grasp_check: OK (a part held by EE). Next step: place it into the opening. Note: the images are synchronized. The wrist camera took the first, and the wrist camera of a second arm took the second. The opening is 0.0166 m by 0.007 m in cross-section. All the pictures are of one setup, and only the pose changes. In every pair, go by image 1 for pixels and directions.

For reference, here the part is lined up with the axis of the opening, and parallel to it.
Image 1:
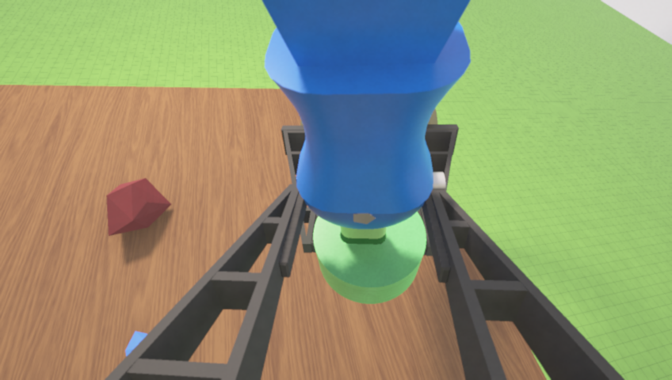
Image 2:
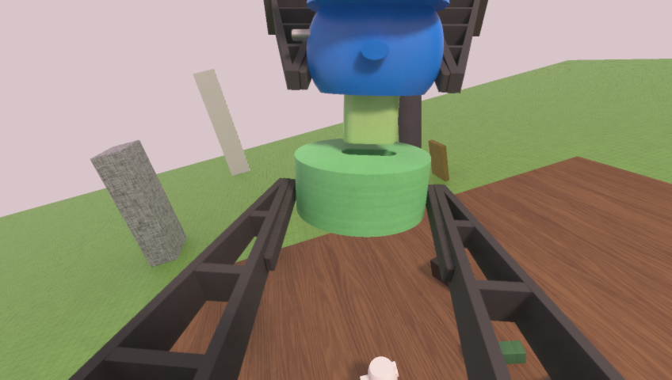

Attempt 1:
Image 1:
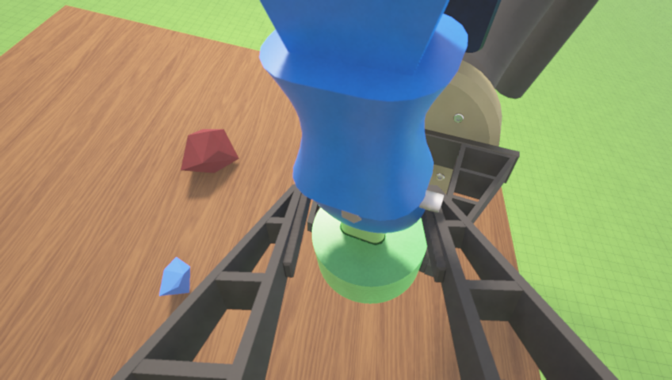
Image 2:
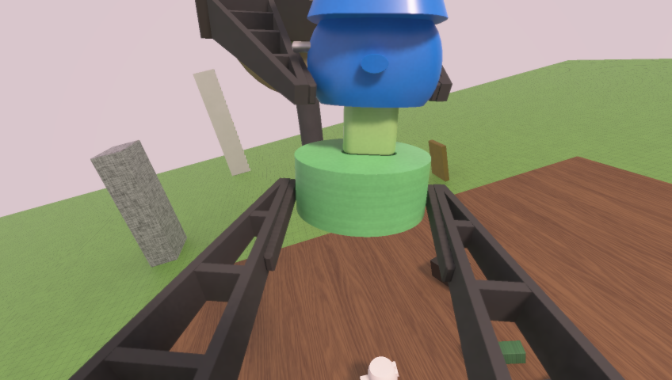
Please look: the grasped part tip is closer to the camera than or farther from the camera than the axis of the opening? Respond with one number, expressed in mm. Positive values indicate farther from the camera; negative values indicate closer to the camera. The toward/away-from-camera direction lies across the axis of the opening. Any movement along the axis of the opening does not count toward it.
0.0
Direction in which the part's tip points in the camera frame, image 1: [0.07, 0.59, 0.80]
